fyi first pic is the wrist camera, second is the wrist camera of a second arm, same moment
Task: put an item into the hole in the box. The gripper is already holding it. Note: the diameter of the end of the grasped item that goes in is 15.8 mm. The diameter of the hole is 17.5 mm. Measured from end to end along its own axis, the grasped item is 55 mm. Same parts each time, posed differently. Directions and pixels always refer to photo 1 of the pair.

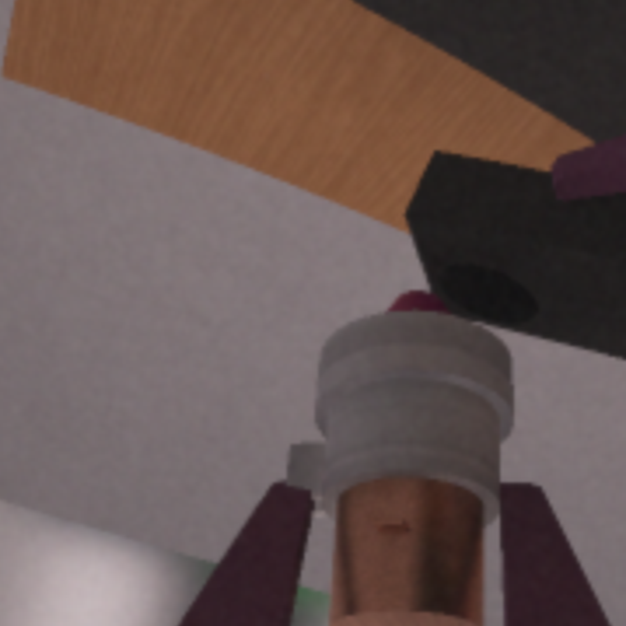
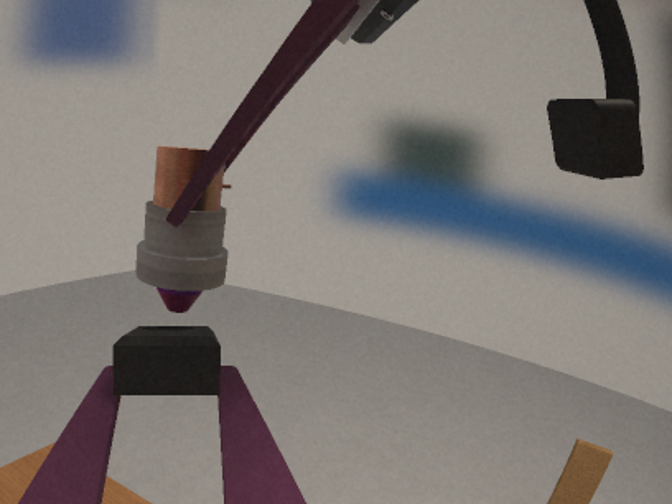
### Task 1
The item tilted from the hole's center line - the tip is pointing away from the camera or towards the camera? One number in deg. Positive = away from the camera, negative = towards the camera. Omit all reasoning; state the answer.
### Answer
12
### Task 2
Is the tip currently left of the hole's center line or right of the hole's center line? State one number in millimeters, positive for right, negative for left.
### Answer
-9.9
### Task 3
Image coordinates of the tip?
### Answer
(418, 304)
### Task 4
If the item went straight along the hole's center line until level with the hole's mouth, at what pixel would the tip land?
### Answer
(431, 273)
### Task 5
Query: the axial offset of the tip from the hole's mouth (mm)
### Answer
6.1

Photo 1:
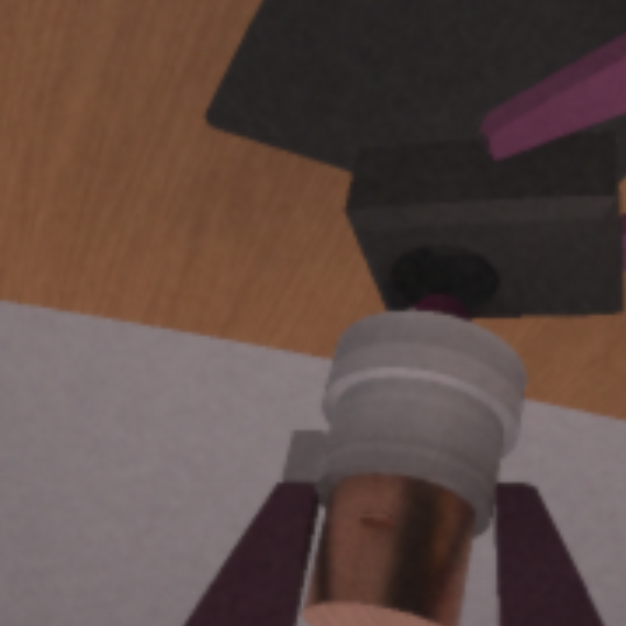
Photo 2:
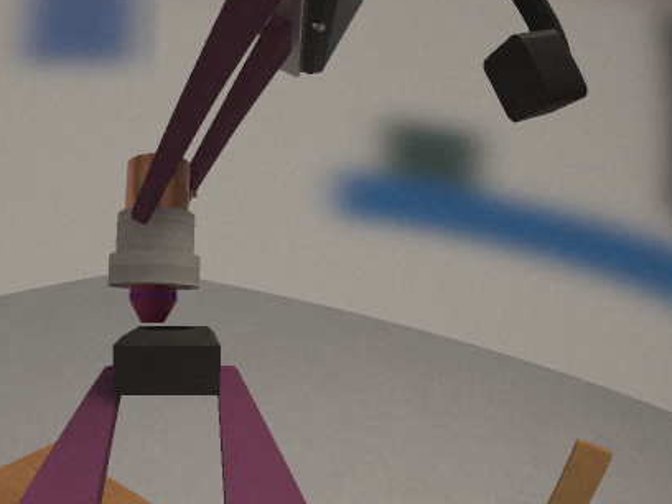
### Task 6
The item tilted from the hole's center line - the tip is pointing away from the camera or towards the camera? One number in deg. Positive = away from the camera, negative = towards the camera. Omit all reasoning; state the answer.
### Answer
1
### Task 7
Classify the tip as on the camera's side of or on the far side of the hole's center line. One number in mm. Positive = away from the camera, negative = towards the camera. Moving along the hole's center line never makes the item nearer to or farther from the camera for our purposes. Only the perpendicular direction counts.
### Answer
5.6
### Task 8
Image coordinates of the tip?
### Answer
(442, 308)
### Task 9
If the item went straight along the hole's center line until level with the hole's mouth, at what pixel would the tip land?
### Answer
(443, 300)
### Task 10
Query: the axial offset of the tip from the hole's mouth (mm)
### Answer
1.7

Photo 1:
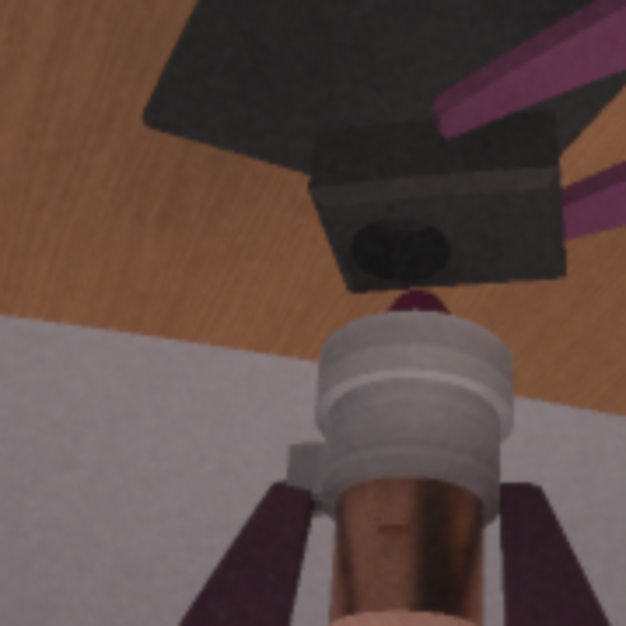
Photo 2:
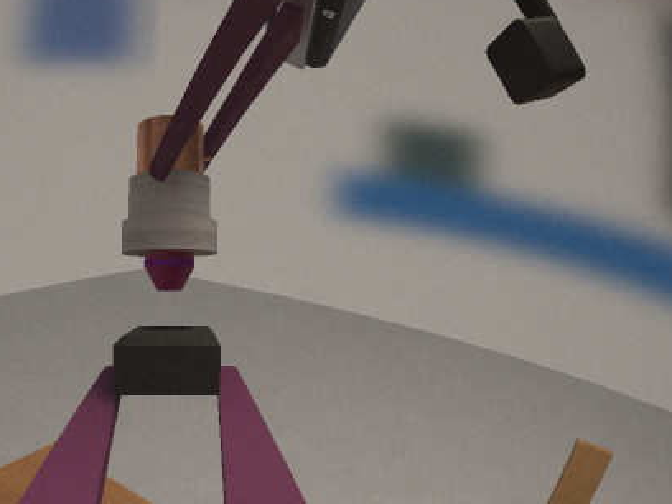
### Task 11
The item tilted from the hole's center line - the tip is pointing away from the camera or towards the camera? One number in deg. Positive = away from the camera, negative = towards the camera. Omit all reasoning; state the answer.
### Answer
0
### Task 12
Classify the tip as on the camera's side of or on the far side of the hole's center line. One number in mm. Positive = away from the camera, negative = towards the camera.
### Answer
-1.4
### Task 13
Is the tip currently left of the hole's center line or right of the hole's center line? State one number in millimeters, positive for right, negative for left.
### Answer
3.5
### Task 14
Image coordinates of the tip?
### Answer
(418, 304)
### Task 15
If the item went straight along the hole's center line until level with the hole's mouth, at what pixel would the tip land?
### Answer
(421, 247)
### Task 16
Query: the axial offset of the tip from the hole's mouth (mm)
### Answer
12.2

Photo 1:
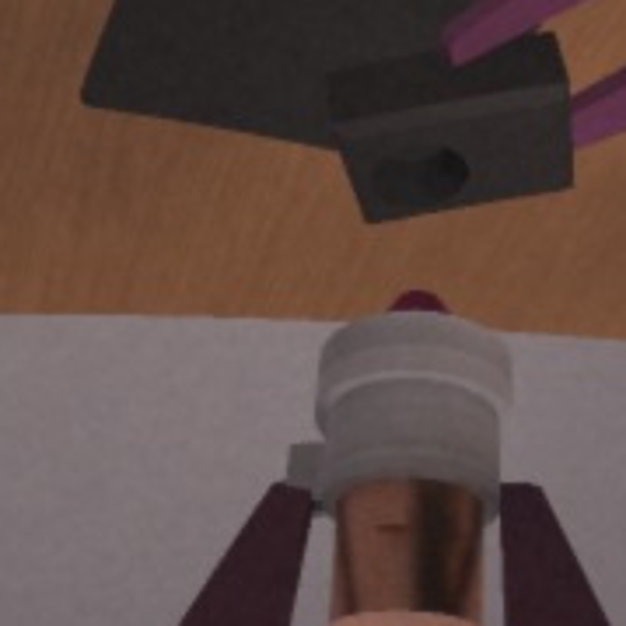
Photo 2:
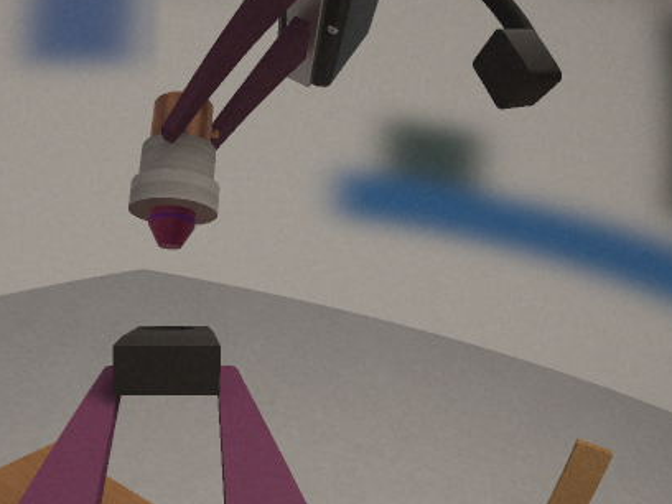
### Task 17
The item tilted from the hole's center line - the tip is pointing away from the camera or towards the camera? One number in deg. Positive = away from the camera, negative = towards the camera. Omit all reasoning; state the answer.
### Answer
4
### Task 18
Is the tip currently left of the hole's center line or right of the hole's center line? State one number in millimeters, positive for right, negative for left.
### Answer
-3.1
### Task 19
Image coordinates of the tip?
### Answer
(418, 304)
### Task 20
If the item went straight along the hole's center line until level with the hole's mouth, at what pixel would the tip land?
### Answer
(402, 179)
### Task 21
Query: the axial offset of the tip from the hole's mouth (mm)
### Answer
27.2

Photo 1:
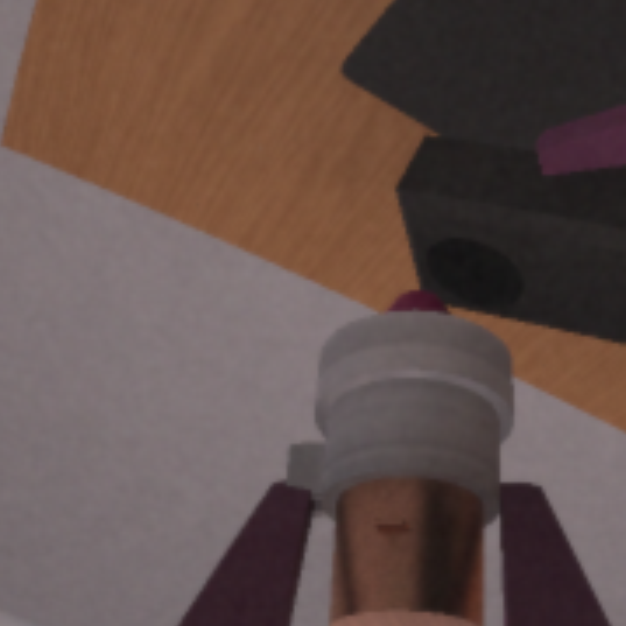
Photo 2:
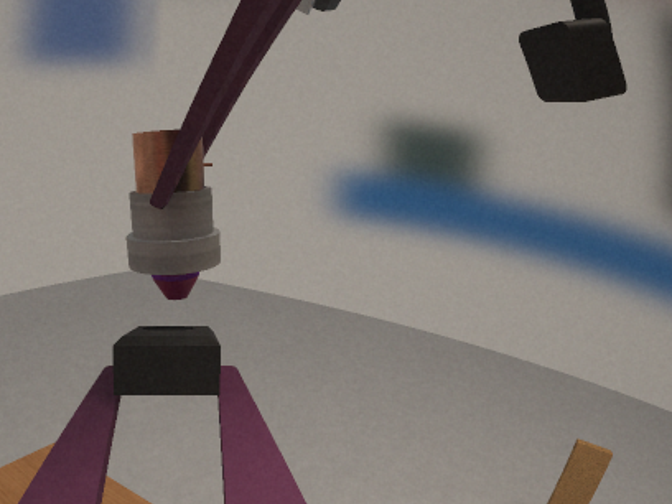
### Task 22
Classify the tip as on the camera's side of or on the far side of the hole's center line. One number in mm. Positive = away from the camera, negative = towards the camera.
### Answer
-0.2
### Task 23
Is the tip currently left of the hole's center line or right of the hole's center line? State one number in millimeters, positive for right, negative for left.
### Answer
-6.3
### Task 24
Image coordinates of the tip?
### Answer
(418, 304)
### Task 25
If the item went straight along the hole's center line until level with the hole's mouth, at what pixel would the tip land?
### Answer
(441, 257)
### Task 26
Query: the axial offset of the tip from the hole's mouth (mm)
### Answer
10.4

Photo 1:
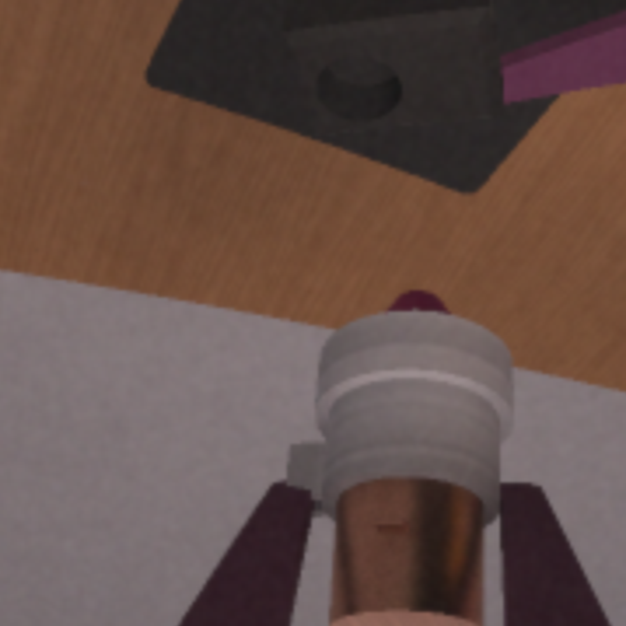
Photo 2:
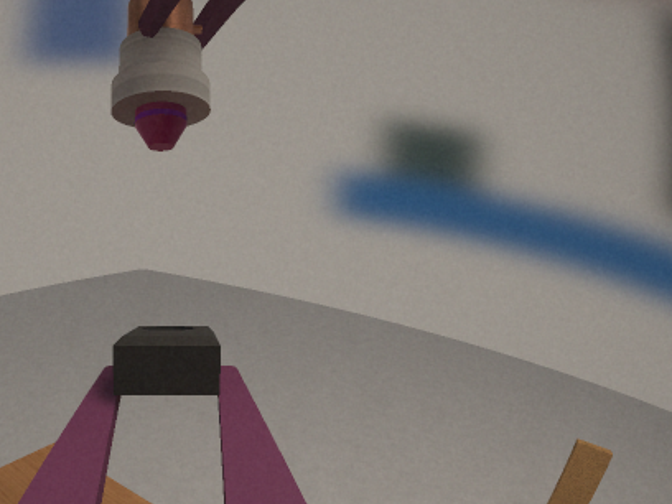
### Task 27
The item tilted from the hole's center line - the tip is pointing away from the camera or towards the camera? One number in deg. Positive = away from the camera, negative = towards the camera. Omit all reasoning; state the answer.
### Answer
-1
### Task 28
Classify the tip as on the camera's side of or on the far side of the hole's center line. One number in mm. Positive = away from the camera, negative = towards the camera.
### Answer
-2.4
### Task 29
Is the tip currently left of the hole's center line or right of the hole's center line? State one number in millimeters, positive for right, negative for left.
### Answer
14.4
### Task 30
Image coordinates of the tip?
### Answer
(418, 304)
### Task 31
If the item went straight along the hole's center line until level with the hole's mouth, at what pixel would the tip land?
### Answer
(430, 86)
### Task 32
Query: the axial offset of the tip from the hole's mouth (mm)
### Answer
56.4
